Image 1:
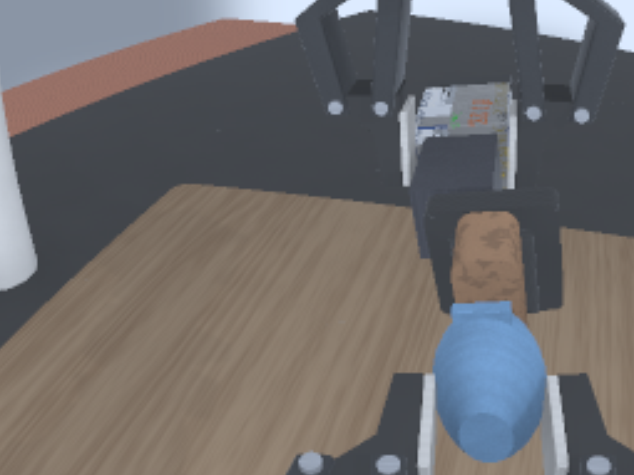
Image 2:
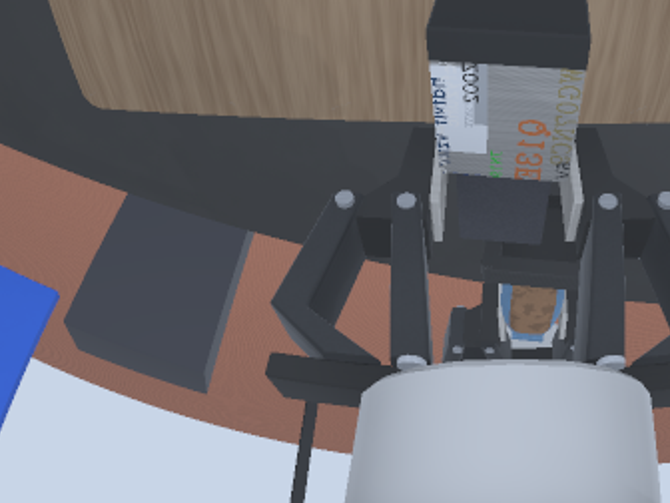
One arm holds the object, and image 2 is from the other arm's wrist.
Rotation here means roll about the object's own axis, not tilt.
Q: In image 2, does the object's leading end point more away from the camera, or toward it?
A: toward
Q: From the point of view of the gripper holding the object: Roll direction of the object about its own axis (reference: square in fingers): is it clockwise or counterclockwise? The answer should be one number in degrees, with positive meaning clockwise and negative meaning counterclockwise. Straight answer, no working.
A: -7
